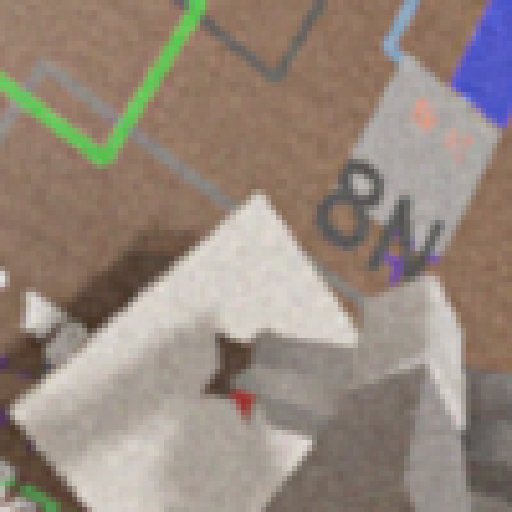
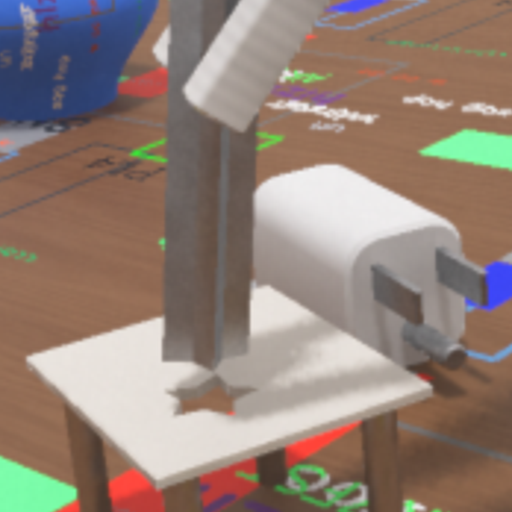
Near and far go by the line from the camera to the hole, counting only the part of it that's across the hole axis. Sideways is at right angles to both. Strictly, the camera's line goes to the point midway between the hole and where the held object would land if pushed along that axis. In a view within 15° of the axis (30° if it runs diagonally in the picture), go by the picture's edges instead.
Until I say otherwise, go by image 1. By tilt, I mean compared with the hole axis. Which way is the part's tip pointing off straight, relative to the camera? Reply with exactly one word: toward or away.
away
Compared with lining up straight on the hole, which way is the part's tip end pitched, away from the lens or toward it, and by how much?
Away from the lens, 7.8°
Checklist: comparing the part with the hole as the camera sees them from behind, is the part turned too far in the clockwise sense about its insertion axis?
Yes
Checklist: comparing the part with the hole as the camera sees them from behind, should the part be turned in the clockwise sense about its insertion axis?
No
